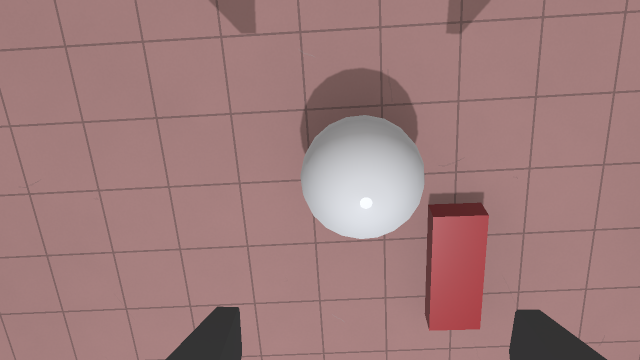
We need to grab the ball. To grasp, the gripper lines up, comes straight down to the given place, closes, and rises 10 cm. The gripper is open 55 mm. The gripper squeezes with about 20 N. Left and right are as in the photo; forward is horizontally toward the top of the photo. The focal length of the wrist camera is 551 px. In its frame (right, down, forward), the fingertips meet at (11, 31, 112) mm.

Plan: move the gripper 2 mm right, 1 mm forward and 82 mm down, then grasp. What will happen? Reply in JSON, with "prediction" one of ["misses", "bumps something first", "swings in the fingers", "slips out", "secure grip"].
{"prediction": "secure grip"}

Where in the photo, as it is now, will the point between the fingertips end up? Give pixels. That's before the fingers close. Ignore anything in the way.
(362, 174)
